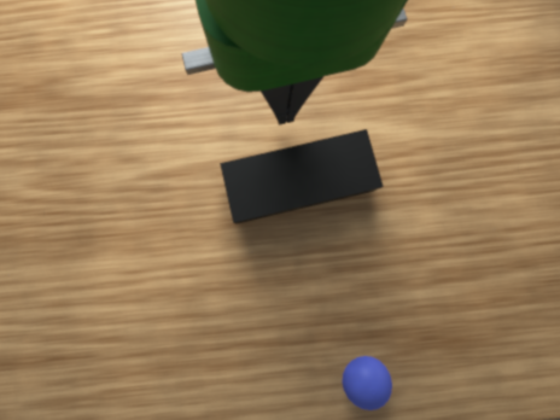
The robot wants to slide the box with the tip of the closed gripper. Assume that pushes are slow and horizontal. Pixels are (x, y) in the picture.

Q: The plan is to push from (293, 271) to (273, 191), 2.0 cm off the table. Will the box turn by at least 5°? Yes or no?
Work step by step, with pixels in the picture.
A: In the picture, it goes mostly up.
The center of mass is at (299, 178).
The push's line passes left of the center of mass.
Pushing up, left of the center of mass, turns it clockwise.
Answer: Yes
